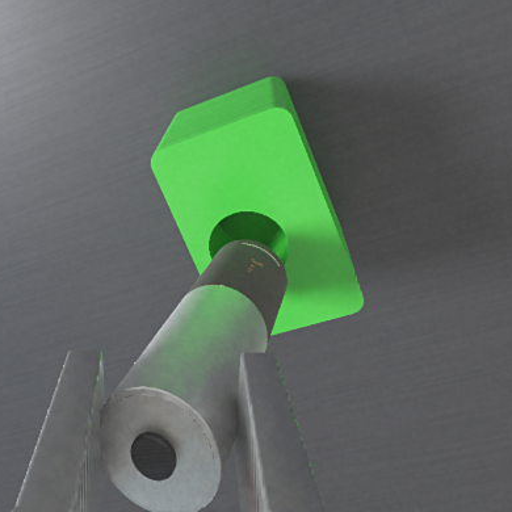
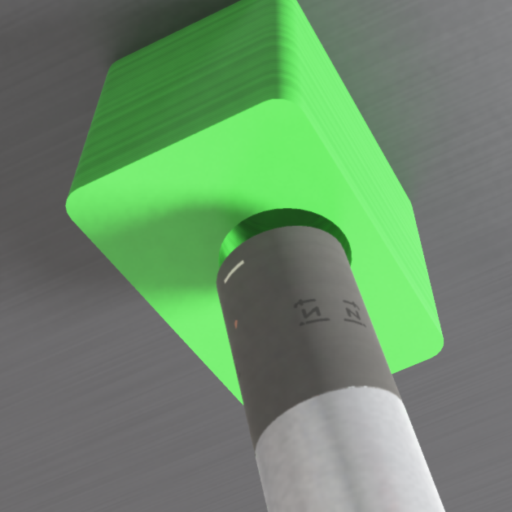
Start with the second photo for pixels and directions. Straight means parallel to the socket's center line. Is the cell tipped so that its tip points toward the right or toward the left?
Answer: Its tip points toward the left.

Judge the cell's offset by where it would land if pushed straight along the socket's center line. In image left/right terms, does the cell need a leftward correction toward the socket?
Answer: No

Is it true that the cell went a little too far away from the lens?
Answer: No

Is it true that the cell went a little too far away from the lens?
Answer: No

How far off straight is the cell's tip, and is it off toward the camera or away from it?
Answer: 7°, toward the camera

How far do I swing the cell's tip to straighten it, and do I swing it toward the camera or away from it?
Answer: 7°, away from the camera

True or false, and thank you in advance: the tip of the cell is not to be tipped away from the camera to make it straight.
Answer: False
